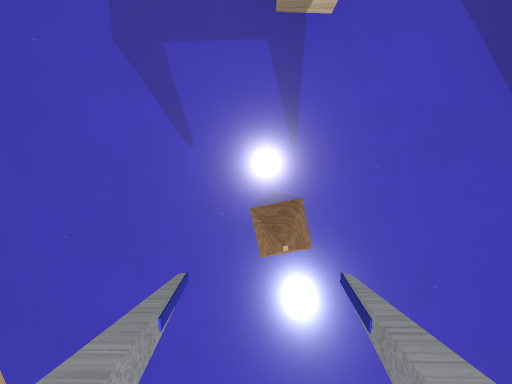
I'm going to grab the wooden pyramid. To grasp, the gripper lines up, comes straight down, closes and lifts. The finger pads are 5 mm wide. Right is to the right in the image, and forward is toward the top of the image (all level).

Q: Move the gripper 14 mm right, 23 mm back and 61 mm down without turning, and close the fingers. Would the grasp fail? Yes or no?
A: Yes
